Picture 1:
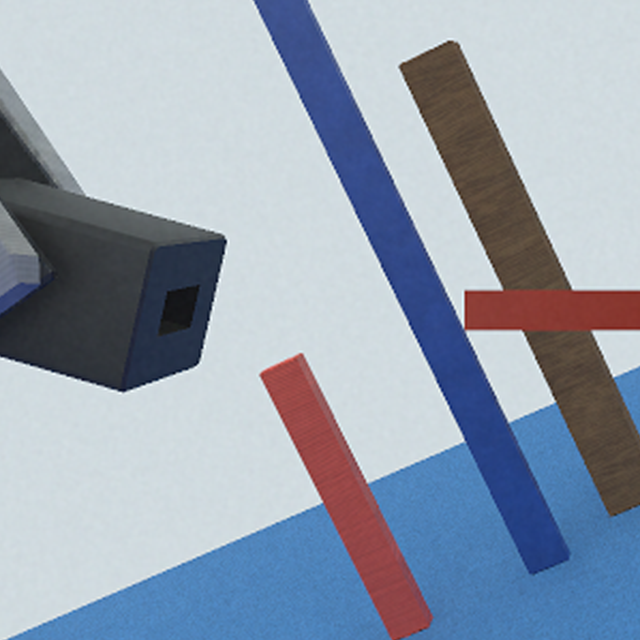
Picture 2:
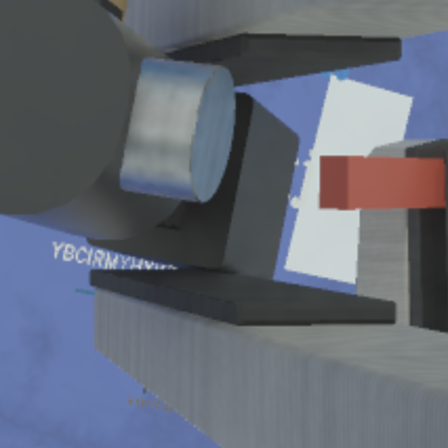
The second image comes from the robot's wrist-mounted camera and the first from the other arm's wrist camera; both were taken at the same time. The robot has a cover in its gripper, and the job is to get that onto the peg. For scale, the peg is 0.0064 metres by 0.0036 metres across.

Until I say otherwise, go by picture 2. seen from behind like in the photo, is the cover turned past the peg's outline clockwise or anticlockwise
clockwise

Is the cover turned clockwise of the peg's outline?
Yes.

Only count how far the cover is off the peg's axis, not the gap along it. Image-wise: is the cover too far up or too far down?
Too far down

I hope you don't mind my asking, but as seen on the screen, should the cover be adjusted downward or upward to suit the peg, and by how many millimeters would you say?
Upward, 1.8 mm

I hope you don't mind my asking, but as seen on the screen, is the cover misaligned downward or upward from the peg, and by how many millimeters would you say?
Downward, 1.8 mm

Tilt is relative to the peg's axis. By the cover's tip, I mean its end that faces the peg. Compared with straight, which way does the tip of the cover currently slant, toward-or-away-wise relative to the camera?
Away from the camera

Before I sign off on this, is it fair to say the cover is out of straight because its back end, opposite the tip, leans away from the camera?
No

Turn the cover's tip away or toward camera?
toward

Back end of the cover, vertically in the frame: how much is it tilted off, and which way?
7°, up

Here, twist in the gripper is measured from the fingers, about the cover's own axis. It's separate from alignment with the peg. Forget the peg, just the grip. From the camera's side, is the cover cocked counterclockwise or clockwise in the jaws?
clockwise

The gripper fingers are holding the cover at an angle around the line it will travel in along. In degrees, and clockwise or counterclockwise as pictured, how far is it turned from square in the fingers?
8 degrees, clockwise
